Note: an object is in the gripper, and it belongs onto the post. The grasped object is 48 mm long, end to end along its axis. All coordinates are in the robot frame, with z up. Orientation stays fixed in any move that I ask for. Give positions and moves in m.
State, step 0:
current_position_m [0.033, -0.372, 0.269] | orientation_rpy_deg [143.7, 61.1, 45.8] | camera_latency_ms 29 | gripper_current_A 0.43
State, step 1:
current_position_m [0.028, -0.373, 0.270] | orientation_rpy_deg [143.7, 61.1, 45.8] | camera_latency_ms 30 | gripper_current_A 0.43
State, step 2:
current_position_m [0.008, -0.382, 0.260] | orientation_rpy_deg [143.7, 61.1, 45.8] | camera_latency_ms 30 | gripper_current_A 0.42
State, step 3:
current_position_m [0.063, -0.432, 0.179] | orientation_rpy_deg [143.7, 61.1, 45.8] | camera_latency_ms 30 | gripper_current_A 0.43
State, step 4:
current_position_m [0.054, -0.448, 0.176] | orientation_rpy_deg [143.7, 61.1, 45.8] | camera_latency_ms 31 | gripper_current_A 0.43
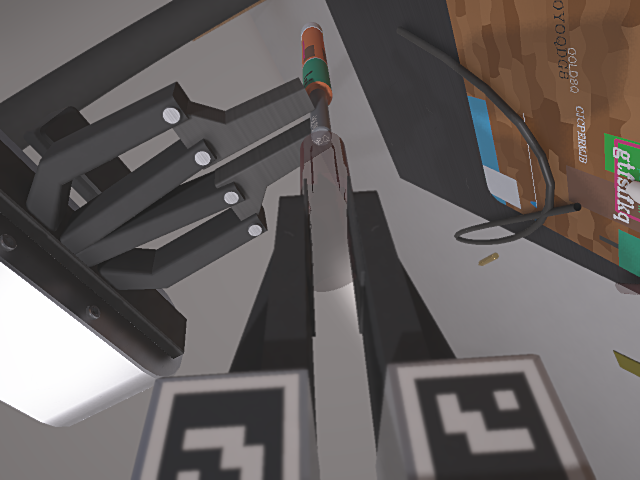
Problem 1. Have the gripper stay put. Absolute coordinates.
[0.054, -0.448, 0.176]
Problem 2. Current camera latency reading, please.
31 ms
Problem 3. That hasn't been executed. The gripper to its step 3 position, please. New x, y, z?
[0.063, -0.432, 0.179]
